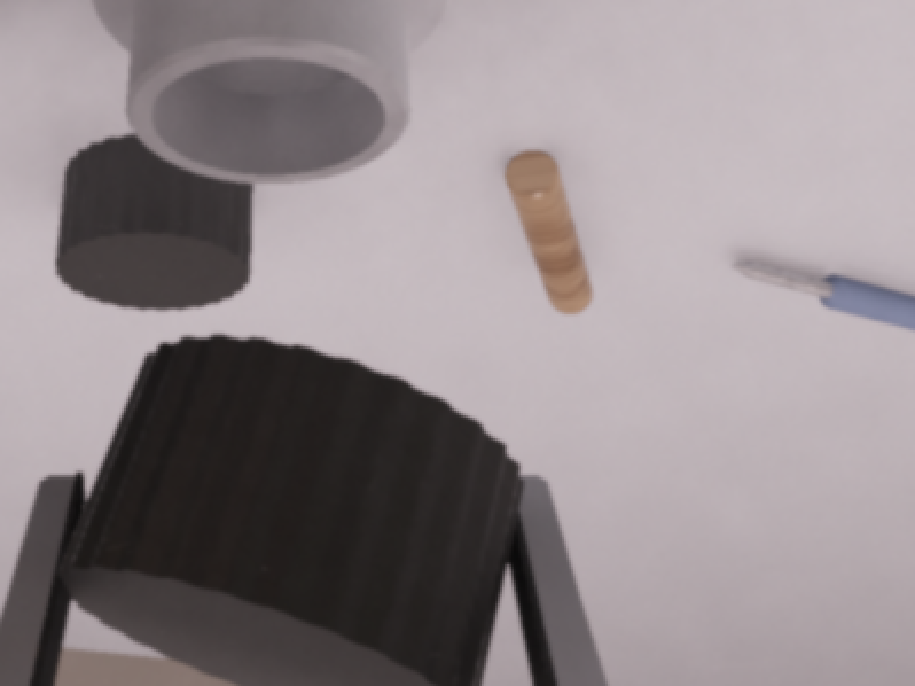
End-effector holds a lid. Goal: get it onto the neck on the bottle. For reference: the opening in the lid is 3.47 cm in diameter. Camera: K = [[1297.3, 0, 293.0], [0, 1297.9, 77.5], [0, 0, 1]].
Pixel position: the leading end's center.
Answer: [327, 432]

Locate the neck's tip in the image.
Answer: [268, 120]

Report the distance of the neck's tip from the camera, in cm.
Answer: 14.9 cm

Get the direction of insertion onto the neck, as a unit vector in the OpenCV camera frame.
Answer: [0.00, -0.85, 0.53]

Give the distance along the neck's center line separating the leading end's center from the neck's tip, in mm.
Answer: 35.5 mm

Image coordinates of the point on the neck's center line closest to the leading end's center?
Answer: [264, 426]

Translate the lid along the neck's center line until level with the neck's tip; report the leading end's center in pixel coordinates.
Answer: [323, 129]

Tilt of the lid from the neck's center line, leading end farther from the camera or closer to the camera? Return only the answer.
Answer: Farther

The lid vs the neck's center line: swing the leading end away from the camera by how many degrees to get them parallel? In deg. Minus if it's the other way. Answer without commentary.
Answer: -3

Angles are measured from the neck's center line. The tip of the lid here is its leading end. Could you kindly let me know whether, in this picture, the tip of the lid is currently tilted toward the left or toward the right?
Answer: The tip is tilted toward the right.

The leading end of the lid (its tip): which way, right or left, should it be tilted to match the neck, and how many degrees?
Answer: Left, 17°

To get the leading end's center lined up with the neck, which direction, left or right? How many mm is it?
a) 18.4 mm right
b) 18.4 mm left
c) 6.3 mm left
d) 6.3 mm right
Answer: c

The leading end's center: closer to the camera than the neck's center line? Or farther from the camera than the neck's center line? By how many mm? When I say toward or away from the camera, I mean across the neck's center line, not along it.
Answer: Farther, 2.0 mm

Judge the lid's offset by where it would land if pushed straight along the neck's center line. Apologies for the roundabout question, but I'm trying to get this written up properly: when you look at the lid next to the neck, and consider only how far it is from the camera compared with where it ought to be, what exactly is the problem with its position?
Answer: It's too far from the camera
